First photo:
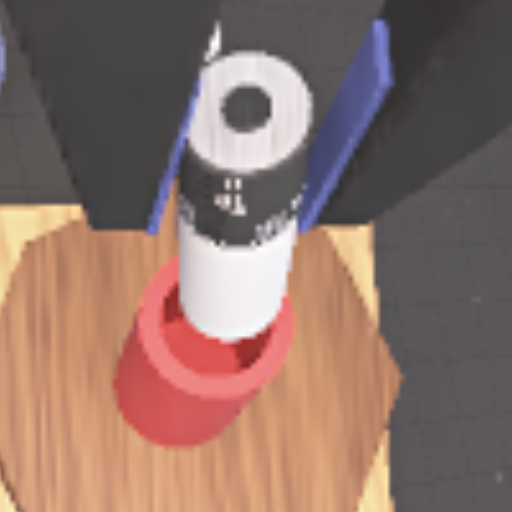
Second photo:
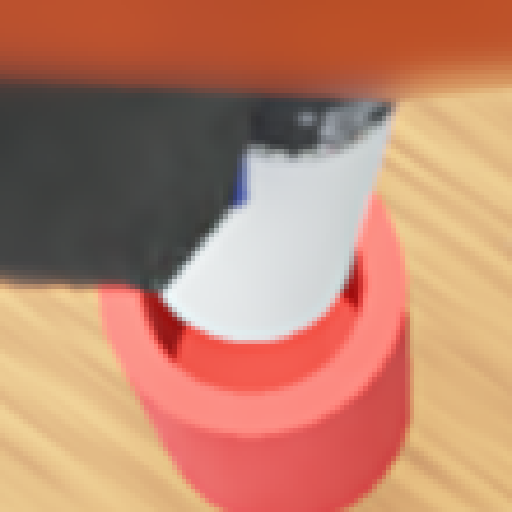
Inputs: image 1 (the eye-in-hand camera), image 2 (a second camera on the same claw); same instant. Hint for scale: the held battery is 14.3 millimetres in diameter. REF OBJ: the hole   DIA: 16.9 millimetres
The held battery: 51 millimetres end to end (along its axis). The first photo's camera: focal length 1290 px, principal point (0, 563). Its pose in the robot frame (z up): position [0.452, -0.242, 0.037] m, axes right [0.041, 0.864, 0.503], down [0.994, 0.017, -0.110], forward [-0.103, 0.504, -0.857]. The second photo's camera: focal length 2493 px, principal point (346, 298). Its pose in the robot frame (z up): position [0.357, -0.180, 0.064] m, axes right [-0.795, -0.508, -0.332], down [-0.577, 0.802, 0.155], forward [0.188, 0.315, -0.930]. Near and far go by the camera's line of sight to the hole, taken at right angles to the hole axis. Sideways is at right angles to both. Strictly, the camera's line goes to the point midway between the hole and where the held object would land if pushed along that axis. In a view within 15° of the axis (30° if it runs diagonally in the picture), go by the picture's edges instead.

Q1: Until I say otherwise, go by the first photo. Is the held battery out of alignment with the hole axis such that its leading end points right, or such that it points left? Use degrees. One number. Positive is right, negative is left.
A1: 9

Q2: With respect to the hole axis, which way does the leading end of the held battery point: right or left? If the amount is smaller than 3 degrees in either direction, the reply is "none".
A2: Right

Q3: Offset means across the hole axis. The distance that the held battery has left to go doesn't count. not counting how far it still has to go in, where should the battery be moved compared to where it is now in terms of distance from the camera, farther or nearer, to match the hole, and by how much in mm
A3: nearer, 1 mm

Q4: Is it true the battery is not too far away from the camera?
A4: No

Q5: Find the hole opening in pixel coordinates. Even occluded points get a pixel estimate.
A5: (216, 321)

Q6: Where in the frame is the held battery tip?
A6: (231, 291)

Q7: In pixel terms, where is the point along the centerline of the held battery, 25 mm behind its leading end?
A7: (237, 215)

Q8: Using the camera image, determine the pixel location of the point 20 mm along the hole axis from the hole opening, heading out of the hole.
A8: (243, 278)

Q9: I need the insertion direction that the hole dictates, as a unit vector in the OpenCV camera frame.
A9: [-0.01, 0.10, 0.99]

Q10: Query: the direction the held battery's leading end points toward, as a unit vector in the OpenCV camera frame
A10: [0.14, 0.16, 0.98]

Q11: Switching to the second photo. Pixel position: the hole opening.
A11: (251, 283)

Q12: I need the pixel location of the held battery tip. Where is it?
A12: (249, 245)

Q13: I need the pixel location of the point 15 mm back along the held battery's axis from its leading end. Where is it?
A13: (265, 161)

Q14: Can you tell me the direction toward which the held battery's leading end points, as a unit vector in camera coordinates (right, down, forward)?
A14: [-0.10, 0.34, 0.94]

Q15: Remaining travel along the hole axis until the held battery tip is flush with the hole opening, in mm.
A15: 12 mm

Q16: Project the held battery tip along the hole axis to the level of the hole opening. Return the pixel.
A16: (260, 289)

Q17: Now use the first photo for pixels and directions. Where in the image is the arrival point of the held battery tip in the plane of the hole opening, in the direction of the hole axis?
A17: (216, 316)

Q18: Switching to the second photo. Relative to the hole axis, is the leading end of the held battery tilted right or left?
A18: Left

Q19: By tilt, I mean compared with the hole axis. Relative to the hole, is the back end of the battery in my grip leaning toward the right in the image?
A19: Yes

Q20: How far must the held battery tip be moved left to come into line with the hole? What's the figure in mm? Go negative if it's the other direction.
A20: 1
